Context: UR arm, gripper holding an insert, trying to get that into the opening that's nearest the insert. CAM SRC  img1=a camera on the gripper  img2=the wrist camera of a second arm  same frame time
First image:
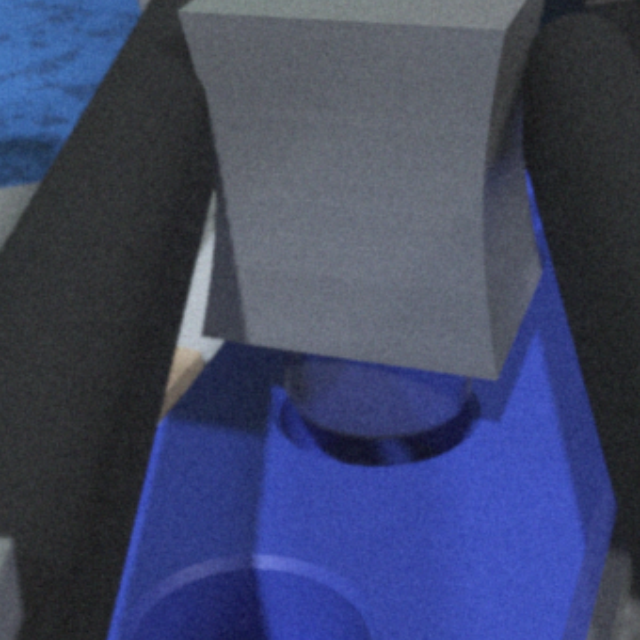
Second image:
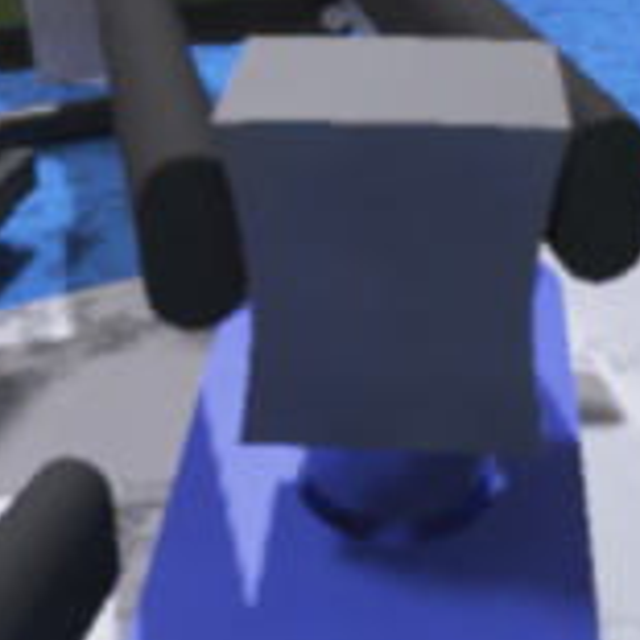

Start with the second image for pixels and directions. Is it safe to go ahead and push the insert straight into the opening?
Yes. It's lined up and straight, so push it straight in.
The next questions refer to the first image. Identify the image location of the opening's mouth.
(375, 407)
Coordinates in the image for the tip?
(377, 390)
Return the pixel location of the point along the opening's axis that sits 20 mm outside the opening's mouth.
(373, 250)
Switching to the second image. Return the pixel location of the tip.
(395, 465)
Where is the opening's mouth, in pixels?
(396, 478)
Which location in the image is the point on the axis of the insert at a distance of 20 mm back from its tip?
(396, 317)
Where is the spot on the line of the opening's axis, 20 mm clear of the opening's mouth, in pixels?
(397, 333)
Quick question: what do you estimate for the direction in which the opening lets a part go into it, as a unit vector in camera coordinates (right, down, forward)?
[0.04, 0.73, 0.68]
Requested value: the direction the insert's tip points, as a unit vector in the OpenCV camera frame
[0.04, 0.73, 0.68]
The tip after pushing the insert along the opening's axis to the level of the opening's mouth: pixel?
(395, 479)
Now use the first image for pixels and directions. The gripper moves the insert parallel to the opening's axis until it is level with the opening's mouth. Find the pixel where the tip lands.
(377, 406)
